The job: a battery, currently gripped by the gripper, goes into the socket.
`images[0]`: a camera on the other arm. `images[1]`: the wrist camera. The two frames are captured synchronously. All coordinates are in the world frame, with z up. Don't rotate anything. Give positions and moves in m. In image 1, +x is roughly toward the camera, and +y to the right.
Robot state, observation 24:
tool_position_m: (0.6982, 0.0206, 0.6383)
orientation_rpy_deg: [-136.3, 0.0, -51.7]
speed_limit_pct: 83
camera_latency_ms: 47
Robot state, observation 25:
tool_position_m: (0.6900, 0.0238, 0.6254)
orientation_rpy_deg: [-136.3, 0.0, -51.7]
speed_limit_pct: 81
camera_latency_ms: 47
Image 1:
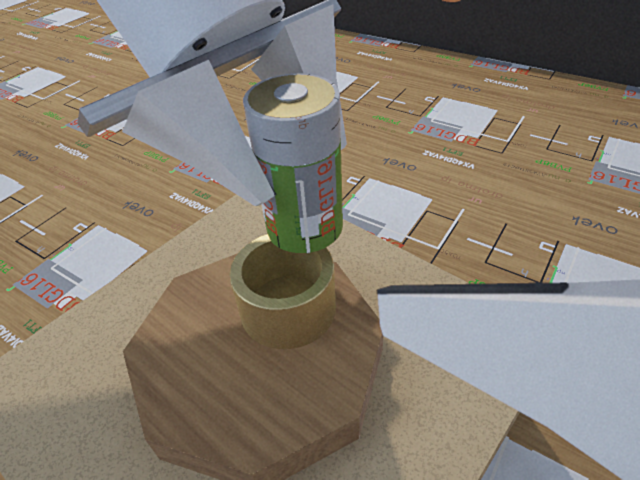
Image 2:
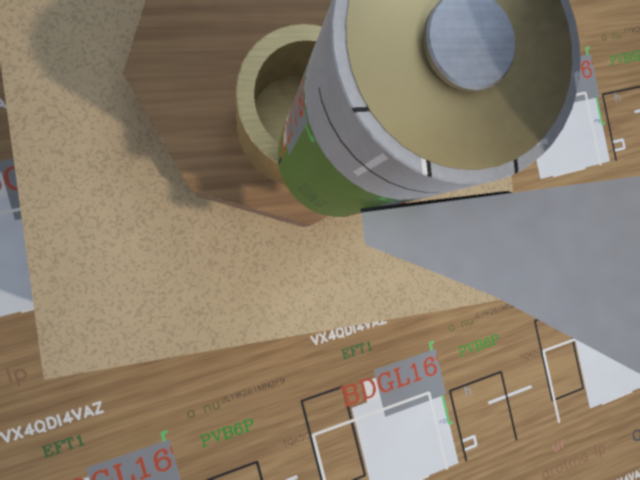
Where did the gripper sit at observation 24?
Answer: (0.6982, 0.0206, 0.6383)

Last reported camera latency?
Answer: 47 ms

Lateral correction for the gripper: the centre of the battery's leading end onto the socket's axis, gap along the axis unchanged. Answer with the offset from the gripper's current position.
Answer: (0.0148, -0.0124, 0.0000)
